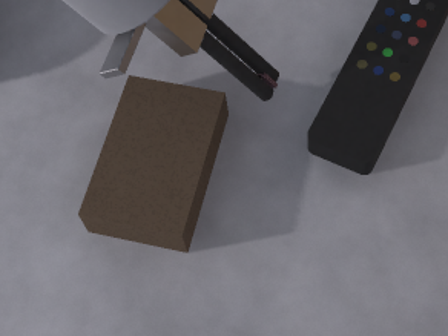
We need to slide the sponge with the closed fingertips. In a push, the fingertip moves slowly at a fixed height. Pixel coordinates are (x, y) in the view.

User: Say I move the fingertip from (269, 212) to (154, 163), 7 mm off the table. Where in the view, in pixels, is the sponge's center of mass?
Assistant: (157, 161)

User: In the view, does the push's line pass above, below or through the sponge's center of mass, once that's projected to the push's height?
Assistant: Through it

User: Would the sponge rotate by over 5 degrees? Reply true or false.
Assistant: false
